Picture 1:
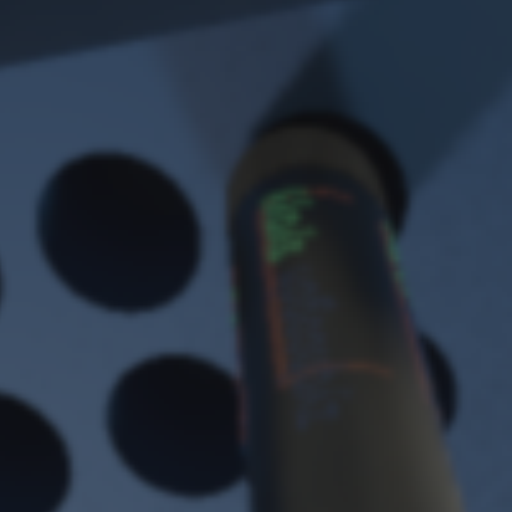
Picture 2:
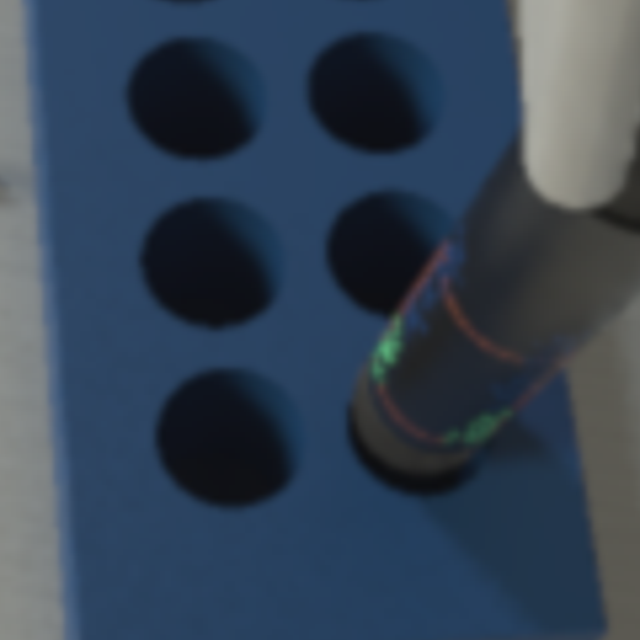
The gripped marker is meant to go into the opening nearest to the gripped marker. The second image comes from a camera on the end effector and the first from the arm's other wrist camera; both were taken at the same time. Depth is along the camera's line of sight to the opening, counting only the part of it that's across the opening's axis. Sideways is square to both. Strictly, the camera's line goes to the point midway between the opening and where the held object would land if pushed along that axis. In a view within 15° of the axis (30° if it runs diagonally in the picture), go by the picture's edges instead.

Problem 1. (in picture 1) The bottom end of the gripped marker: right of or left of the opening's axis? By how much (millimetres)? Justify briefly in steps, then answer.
Leading end at (303, 203), opening at (324, 195)
Gap along the axis ≈ 1.1 mm
Pushed straight in, it lands at (305, 198)
Its miss has a component of 17.4 px left
Scale that way ≈ 12.54 px/mm
Offset = 17.4 / 12.54 = 1.4 mm
Final answer: 1.4 mm left

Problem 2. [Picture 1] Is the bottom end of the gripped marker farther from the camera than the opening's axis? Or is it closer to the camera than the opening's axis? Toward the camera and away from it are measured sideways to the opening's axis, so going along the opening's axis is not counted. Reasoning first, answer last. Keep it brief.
Picture 1: leading end at (303, 203), opening at (324, 195)
Picture 2: leading end at (420, 405), opening at (420, 426)
Let g be the gap along the axis, d the offset away from picture 1's camera, and s the offset to the right in picture 1
s ≈ -1.4 mm
In picture 1 it looks 1.2 mm out along the axis: 0.36 g + 0.93 d + 0.01 s = 1.2
In picture 2 it looks -0.8 mm across the axis (right is positive): -1.0 d - 0.06 s = -0.8
Solving: g = 1.1 mm, d = 0.9 mm
Final answer: farther

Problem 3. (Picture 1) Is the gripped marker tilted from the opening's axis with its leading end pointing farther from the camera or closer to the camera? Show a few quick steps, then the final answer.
Leading end at (303, 203)
50 mm back along its center line: (349, 470)
If it were straight, that would be at (204, 482)
The difference has a component of 55.4 px closer to the camera
At about 14.12 px/mm, that's 55.4 / 14.12 = 3.9 mm
Its rear end leans asin(3.9 / 50) = 4° that way, so its leading end points farther from the camera
Final answer: farther

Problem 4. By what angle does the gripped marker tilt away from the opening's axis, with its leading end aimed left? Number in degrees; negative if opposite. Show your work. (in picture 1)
Leading end at (303, 203)
50 mm back along its center line: (349, 470)
If it were straight, that would be at (204, 482)
The difference has a component of 132.1 px right
At about 16.23 px/mm, that's 132.1 / 16.23 = 8.1 mm
Its rear end leans asin(8.1 / 50) = 9° that way, so its leading end points left
Final answer: 9
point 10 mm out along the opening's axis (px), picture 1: (309, 239)
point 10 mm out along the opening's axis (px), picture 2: (439, 385)
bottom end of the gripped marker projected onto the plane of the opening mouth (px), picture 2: (418, 410)
